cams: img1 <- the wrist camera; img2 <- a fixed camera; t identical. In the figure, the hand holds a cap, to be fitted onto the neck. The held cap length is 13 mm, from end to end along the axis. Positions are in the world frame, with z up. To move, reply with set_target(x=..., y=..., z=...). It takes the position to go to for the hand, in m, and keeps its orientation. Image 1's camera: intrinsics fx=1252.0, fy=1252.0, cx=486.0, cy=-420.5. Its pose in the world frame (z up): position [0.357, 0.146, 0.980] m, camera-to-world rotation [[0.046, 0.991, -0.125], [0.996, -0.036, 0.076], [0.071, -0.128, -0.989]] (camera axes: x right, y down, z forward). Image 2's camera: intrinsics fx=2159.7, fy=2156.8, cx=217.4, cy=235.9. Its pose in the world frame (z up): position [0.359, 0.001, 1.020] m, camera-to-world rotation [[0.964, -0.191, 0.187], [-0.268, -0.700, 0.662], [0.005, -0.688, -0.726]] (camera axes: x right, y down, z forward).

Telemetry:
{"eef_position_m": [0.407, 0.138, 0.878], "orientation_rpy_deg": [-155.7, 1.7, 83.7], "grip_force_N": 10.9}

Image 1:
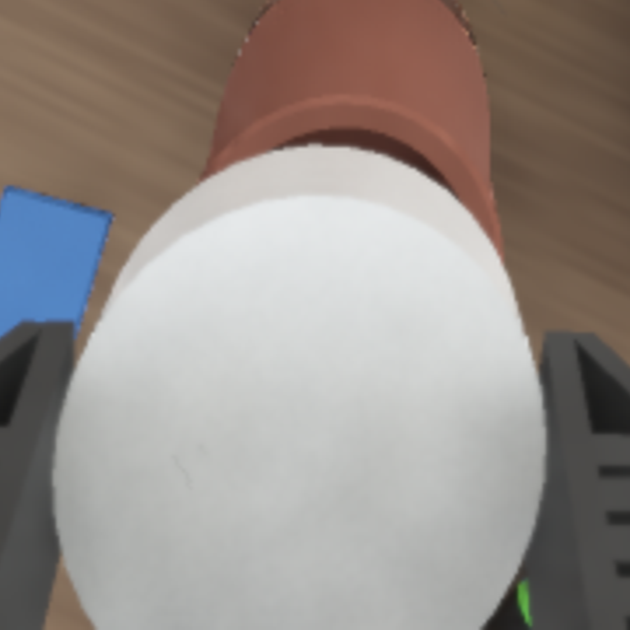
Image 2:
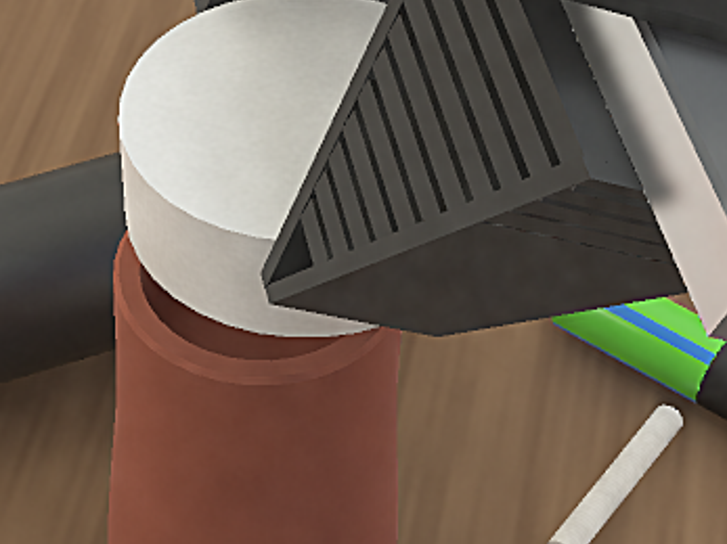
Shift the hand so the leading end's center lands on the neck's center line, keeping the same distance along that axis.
set_target(x=0.403, y=0.140, z=0.878)
